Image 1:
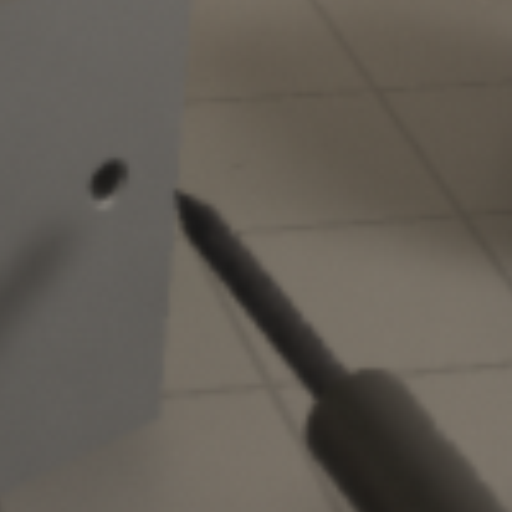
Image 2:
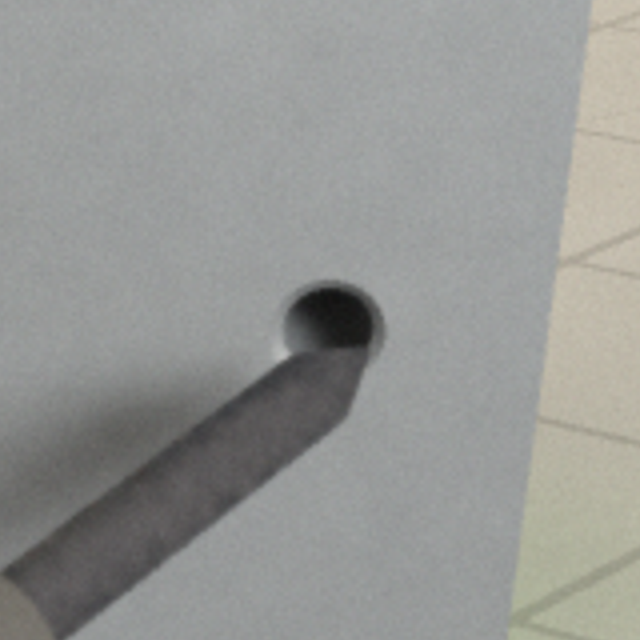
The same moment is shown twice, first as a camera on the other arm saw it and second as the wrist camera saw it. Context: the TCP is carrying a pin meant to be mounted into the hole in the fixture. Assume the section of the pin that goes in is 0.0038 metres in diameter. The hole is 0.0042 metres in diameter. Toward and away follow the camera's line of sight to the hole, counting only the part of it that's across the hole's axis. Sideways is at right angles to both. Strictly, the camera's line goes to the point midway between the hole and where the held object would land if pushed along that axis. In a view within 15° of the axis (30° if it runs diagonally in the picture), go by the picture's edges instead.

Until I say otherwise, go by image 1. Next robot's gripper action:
Tilt the pin's tail end 15 deg toward the top of the picture and 16 deg away from the viewer, pivoting on its leading end. Move the pin 2 mm toward the bottom of the picture. Then push it straight in.
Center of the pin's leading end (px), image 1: (177, 192)
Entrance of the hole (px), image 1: (108, 183)
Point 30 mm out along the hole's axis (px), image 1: (333, 302)
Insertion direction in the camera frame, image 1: [-0.75, -0.31, 0.58]
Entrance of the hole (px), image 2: (327, 333)
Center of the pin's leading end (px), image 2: (364, 352)
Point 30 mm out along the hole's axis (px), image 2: (303, 556)
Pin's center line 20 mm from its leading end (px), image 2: (171, 500)
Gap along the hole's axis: 8 mm
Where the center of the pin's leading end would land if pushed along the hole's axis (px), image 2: (368, 302)
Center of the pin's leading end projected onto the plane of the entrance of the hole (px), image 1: (121, 163)
